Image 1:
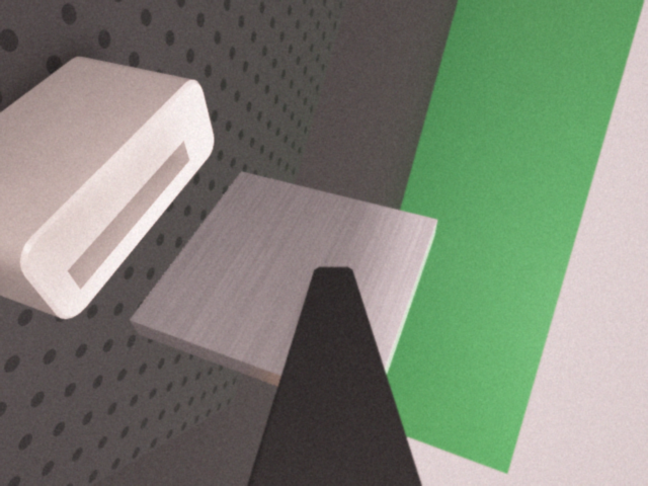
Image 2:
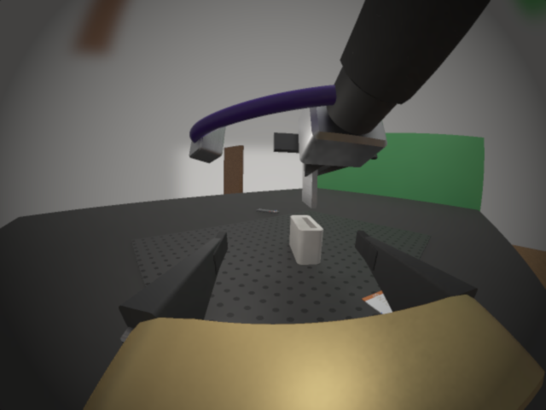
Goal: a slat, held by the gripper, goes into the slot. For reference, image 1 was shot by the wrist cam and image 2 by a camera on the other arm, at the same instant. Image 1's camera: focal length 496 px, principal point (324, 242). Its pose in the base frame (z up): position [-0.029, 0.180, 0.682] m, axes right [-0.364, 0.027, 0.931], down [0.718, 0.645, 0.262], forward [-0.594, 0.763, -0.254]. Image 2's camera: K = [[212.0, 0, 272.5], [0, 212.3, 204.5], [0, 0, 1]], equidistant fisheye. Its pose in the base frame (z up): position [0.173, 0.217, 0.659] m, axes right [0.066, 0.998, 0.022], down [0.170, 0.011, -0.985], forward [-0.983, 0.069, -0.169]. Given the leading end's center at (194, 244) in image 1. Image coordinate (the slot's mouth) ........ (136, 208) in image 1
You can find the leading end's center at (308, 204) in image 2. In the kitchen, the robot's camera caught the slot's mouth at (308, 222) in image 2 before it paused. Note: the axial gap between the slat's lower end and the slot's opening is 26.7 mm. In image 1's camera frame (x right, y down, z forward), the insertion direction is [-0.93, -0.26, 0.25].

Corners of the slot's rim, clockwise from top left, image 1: (183, 140), (190, 160), (80, 289), (67, 270)
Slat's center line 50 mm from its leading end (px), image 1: (367, 296)
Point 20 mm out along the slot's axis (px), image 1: (193, 224)
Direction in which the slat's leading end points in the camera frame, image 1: [-0.93, -0.26, 0.28]
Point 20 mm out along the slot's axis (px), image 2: (309, 208)
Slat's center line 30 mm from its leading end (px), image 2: (309, 181)
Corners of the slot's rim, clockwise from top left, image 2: (301, 217), (307, 217), (317, 227), (310, 227)
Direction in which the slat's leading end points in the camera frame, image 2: [0.00, 0.98, 0.18]
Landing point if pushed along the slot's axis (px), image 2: (307, 223)
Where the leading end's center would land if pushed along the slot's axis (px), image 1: (114, 220)
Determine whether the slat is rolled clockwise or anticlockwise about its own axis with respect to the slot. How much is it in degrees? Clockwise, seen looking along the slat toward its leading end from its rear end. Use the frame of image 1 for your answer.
0°
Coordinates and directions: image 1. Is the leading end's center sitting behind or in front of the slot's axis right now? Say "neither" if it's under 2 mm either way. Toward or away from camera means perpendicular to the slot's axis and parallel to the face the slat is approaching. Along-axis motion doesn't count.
In front
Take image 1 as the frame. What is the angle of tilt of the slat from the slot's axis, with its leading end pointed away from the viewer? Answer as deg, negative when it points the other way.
1
